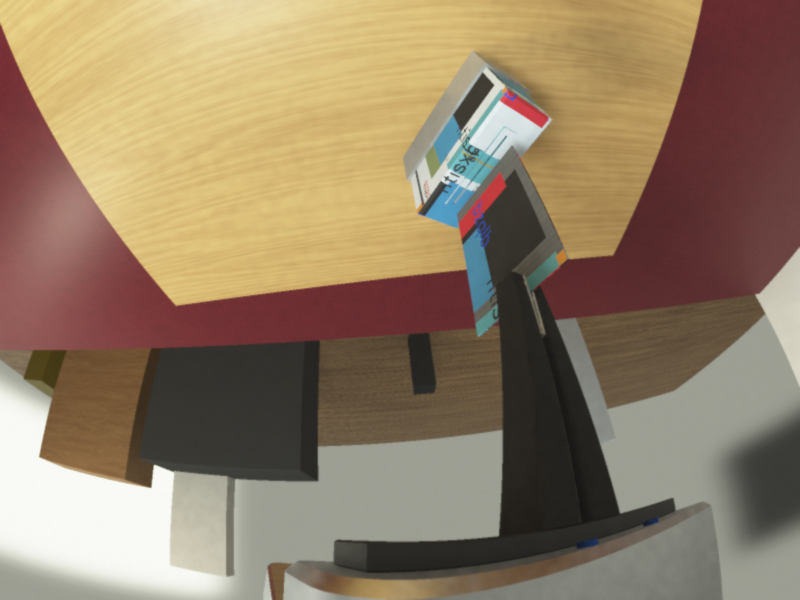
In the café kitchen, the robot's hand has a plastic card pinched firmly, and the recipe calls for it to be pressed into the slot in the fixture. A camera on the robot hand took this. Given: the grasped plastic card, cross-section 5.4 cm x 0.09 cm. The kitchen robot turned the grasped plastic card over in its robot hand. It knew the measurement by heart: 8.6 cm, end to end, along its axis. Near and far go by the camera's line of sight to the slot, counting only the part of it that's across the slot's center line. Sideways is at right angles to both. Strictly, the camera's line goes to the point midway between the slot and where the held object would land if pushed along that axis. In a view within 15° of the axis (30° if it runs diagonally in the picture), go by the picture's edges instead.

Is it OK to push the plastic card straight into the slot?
No. Swing the plastic card's rear end 3° right and 5° to the far side, pivoting on its leading end. Then push it straight in.
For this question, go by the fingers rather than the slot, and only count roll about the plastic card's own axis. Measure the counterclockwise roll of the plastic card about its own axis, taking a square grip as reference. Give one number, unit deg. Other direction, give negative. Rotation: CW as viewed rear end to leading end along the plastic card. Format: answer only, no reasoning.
0
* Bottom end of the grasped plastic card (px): (483, 181)
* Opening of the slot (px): (479, 171)
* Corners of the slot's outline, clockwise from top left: (504, 136), (506, 137), (455, 203), (453, 202)
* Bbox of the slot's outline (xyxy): [453, 136, 506, 203]
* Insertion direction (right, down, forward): [-0.08, -0.80, 0.59]
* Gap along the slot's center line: 10.2 mm
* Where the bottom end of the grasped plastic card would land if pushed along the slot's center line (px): (479, 171)
